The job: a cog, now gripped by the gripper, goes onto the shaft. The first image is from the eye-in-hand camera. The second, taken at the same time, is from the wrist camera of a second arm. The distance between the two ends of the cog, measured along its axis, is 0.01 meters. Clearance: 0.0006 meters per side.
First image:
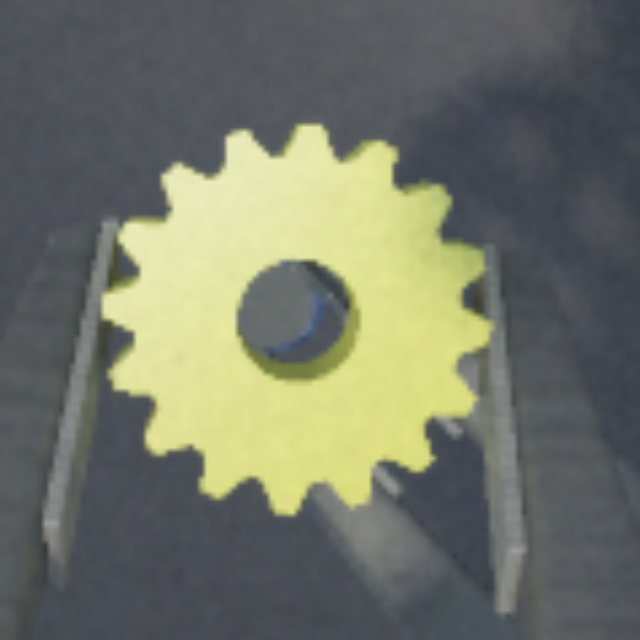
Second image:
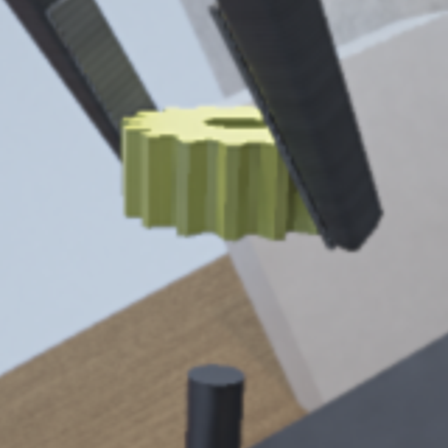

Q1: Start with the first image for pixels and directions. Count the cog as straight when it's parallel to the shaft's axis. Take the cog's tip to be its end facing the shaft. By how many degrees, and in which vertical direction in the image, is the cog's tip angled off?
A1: 5° up

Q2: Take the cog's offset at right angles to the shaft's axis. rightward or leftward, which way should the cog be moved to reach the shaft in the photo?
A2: leftward

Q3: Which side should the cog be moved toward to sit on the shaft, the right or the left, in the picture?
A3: left

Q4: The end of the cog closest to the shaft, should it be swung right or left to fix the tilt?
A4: It should be swung right.

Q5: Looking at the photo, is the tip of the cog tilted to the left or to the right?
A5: To the left.
